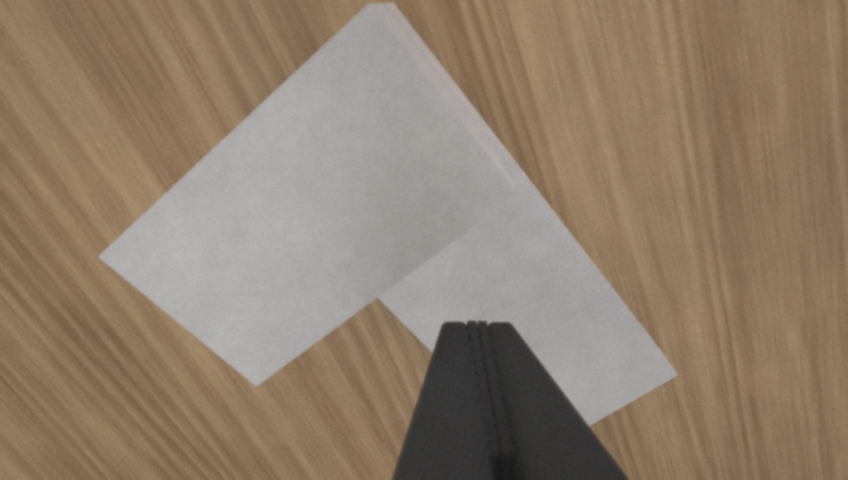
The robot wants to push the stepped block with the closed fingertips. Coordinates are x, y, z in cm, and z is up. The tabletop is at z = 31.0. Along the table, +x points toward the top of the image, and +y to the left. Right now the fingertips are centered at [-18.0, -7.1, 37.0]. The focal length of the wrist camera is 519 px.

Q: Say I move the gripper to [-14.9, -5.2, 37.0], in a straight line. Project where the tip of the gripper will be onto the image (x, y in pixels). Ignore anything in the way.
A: [369, 211]

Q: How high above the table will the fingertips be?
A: 6.0 cm

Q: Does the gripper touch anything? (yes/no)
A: yes

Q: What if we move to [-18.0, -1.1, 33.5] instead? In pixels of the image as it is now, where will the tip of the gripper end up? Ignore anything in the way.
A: [225, 275]

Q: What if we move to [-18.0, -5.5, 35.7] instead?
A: [392, 320]
